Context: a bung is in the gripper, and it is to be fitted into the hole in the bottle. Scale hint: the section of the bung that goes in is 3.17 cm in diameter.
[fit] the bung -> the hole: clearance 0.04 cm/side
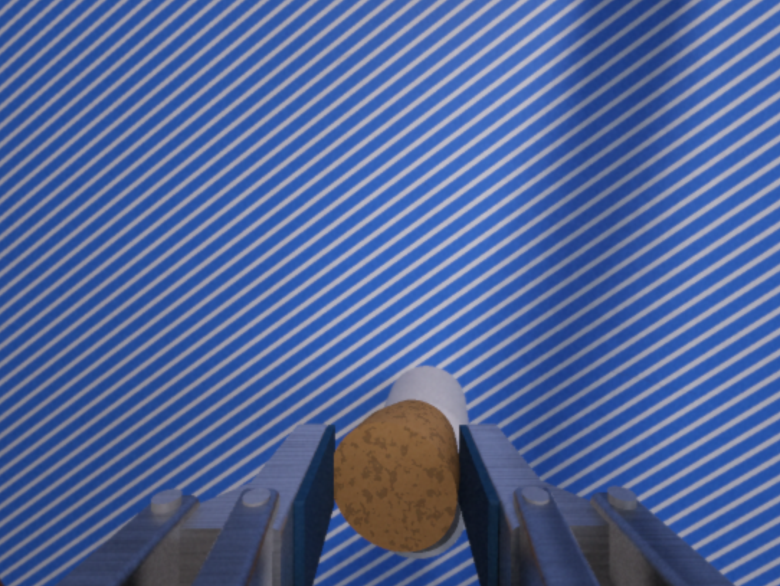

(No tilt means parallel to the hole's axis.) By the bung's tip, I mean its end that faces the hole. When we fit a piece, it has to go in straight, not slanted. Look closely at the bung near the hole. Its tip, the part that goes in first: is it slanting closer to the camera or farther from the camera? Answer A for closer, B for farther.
A
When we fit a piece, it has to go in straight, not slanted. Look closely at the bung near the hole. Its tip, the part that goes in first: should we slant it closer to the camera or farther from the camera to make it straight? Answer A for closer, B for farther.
B
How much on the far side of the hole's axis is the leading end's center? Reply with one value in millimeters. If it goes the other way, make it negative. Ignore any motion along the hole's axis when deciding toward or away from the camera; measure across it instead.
-31.2
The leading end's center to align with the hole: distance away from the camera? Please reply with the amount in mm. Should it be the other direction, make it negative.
+31.2
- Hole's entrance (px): (413, 507)
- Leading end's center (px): (416, 439)
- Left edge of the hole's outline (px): (368, 498)
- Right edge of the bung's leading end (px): (455, 450)
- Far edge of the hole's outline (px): (407, 551)
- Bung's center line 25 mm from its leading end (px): (390, 486)
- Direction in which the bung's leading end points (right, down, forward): [0.28, -0.07, 0.96]
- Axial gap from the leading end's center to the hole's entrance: 14.4 mm
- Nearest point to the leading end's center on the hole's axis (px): (410, 536)
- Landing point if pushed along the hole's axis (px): (419, 420)
